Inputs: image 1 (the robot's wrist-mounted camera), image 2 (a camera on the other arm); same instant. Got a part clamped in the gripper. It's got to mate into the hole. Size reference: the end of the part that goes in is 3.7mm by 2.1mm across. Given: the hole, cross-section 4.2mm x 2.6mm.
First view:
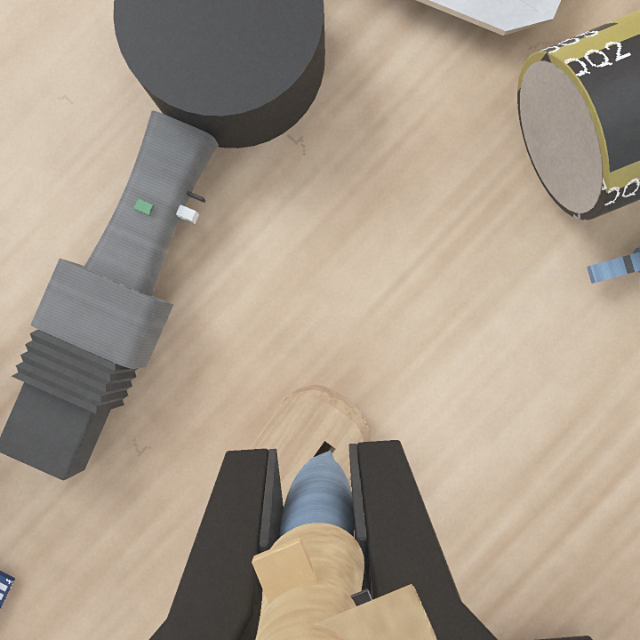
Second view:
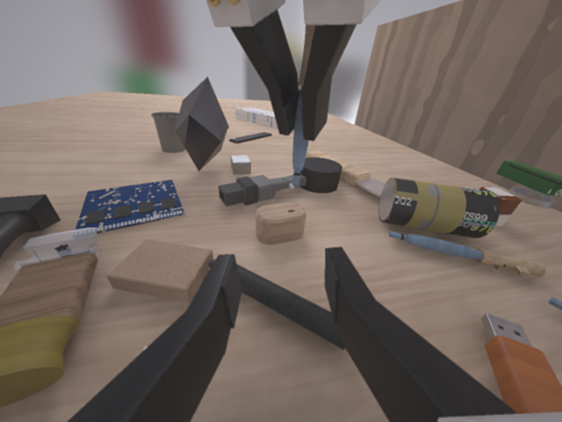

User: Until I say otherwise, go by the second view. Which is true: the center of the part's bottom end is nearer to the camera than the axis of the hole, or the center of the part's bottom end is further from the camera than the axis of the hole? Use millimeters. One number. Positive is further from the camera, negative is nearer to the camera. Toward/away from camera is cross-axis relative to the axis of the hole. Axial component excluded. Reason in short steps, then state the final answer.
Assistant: Tip at x=295, y=185, hole at x=291, y=211
Gap along the axis ≈ 16.6 mm
Pushed straight in, it lands at x=292, y=209
Its miss has a component of 1.4 px further from the camera
Scale that way ≈ 0.85 px/mm
Offset = 1.4 / 0.85 = 1.6 mm
=> +1.6

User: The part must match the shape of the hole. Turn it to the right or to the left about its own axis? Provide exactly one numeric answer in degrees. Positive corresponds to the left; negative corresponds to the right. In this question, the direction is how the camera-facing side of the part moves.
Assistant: -32

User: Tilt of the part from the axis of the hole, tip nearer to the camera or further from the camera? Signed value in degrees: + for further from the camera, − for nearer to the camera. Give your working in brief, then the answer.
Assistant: If it were straight, the part would be seen about 65° from end-on
It's seen about 65° from end-on
Its tail end leans 65 - 65 = 0°
=> 0

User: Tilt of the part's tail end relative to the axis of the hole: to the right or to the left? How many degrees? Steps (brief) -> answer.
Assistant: Tip at x=295, y=185
20 mm back along its center line: x=299, y=151
If it were straight, that would be at x=299, y=151
The difference has a component of 0.0 px to the right
At about 1.89 px/mm, that's 0.0 / 1.89 = 0.0 mm
Its tail end leans asin(0.0 / 20) = 0° that way
=> 0°

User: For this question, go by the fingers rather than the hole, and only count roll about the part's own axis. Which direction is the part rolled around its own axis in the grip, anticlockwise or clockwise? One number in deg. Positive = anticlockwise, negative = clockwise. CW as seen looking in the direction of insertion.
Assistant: +19
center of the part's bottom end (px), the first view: x=322, y=460
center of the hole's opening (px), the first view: x=323, y=453
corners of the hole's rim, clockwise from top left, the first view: x=324, y=440, x=335, y=448, x=323, y=467, x=311, y=458
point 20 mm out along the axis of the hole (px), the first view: x=322, y=476
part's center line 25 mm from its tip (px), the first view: x=319, y=497
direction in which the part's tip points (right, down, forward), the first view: [0.02, 0.02, 1.00]
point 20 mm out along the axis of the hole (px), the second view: x=294, y=181
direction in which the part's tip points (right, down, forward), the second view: [-0.07, 0.84, 0.53]
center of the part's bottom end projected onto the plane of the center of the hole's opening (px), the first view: x=324, y=444
